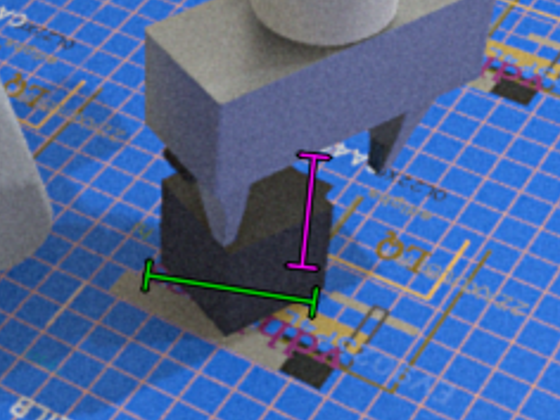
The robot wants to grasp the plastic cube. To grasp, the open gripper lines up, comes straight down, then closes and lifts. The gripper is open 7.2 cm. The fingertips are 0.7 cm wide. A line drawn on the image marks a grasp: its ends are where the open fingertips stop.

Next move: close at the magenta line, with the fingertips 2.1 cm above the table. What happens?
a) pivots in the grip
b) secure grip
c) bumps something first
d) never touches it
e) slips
c
